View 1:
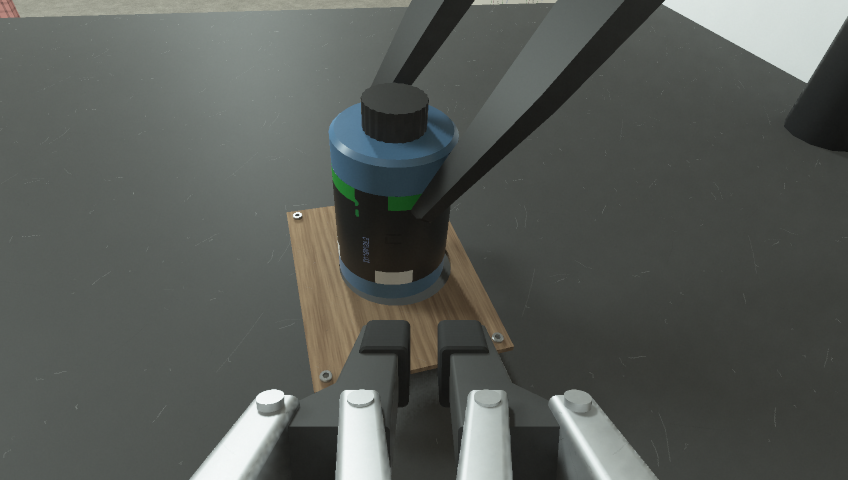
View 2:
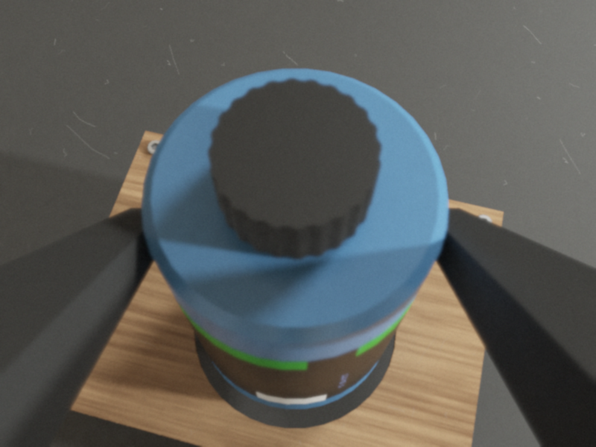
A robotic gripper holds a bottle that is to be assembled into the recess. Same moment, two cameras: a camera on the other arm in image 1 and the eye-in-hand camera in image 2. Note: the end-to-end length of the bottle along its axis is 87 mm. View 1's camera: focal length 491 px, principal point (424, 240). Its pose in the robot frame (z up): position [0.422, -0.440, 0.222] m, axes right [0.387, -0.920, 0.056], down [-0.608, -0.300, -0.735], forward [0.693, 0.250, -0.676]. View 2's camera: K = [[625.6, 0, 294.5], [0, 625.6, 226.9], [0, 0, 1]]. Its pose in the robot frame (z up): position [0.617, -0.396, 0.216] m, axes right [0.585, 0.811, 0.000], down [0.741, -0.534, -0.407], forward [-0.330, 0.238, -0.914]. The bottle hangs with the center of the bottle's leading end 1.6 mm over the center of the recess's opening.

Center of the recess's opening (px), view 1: (395, 262)
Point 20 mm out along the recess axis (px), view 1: (396, 232)
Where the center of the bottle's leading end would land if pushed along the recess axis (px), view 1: (391, 263)
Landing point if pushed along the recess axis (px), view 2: (295, 315)
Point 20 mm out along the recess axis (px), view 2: (295, 301)
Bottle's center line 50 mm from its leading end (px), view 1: (393, 179)
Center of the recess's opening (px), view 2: (295, 323)
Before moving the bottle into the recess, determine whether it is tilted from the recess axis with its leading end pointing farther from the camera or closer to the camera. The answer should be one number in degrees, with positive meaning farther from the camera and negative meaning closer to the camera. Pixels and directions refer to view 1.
0
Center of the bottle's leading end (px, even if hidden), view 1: (391, 261)
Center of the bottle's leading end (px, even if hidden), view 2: (295, 314)
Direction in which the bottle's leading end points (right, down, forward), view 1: [-0.06, 0.74, 0.68]
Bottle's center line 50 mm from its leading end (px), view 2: (295, 245)
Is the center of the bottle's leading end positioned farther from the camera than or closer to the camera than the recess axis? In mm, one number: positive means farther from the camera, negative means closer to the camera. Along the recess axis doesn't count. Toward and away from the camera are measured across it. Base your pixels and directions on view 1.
-1
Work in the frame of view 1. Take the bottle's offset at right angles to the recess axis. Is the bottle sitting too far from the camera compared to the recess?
No
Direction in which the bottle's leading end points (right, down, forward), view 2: [0.00, 0.40, 0.91]
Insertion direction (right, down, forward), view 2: [0.00, 0.41, 0.91]
